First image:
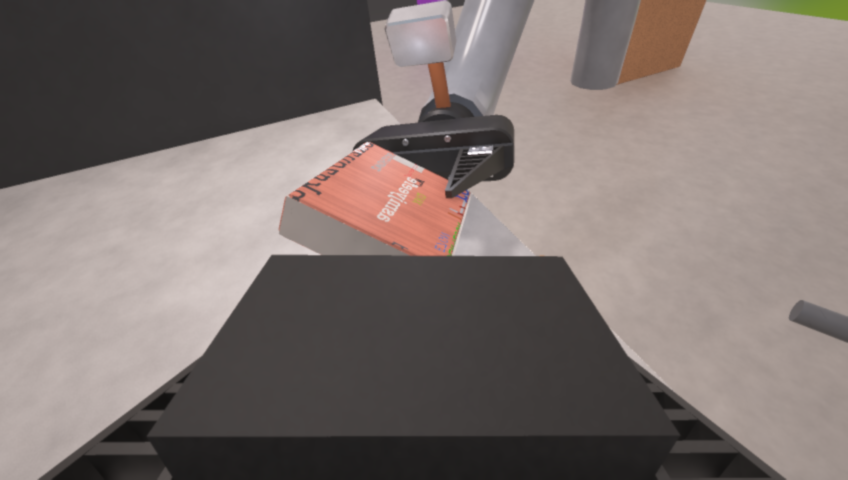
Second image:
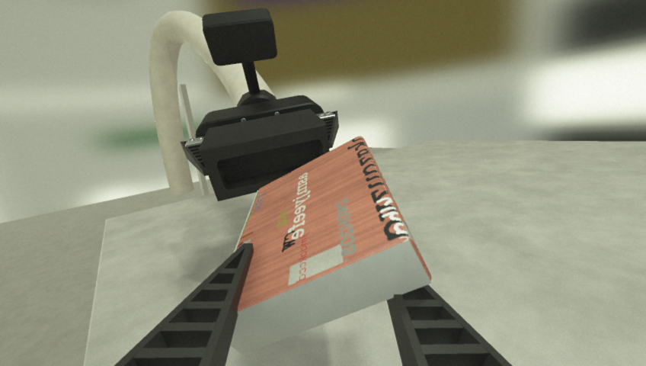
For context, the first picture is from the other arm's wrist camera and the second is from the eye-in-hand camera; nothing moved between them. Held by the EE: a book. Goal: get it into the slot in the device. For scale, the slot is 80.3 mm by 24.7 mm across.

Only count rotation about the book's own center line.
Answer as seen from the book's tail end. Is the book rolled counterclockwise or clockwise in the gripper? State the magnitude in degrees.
counterclockwise, 30.3 degrees
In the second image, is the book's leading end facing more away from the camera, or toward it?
away
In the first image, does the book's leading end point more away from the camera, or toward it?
toward
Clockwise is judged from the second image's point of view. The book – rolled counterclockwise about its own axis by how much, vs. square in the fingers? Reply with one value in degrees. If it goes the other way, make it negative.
30.3
